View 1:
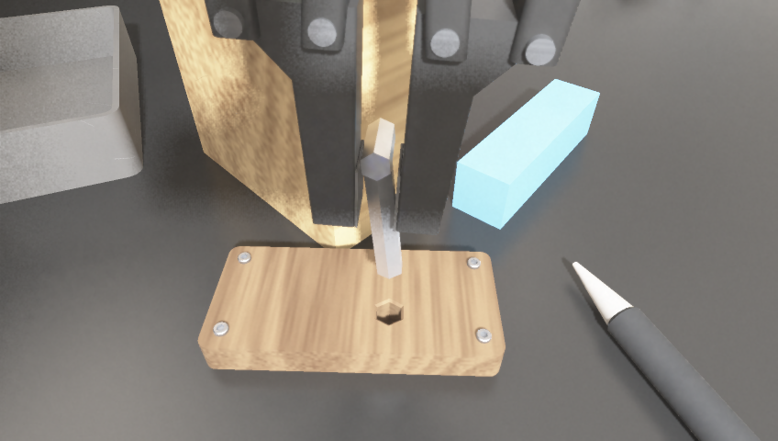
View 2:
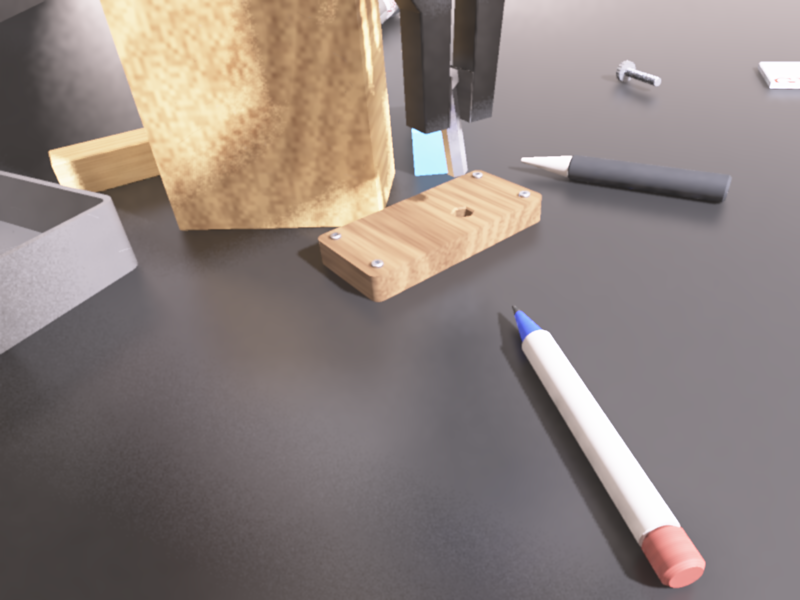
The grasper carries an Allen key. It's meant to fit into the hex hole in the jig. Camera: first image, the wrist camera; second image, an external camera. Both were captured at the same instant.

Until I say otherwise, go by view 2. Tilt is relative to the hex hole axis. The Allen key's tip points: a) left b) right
b

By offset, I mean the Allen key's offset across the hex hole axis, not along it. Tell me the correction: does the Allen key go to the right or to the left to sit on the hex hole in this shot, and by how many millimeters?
To the right, 1 millimeter

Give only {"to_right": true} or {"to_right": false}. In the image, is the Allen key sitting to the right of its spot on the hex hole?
{"to_right": false}

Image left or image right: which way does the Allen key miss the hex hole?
Image left

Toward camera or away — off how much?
2 mm away from the camera.
